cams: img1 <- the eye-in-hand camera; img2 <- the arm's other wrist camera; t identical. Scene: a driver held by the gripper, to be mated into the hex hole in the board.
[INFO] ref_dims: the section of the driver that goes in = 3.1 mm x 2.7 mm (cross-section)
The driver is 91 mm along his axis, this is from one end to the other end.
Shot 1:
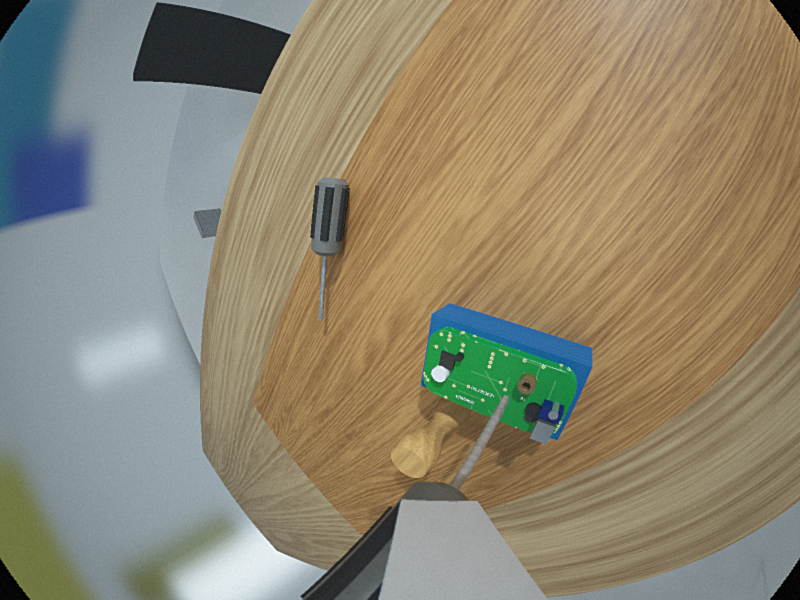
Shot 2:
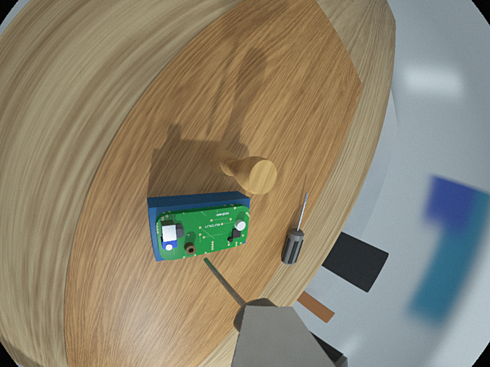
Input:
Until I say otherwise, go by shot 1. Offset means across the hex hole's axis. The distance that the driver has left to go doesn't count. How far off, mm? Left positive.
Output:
5.1 mm
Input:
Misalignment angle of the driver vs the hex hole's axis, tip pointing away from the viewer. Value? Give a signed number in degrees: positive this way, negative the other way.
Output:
-5
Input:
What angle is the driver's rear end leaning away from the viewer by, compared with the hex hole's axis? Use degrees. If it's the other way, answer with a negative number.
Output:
5
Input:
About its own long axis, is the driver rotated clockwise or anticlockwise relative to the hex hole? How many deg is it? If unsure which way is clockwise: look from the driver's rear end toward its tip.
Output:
Hard to tell from this view: probably between 7° clockwise and 28° anticlockwise. I'd look again from closer, or from another side.
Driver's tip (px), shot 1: (505, 398)
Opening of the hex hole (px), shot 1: (526, 386)
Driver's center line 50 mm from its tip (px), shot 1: (438, 510)
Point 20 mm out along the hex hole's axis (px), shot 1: (513, 415)
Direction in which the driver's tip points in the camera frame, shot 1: [0.56, -0.31, 0.77]
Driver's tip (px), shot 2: (205, 259)
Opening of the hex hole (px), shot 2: (191, 250)
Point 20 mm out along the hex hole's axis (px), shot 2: (202, 269)
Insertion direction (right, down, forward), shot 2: [-0.55, -0.24, 0.80]
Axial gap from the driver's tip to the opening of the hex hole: 11.9 mm
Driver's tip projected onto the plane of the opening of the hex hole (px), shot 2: (198, 248)
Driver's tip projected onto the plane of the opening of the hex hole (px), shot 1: (513, 382)
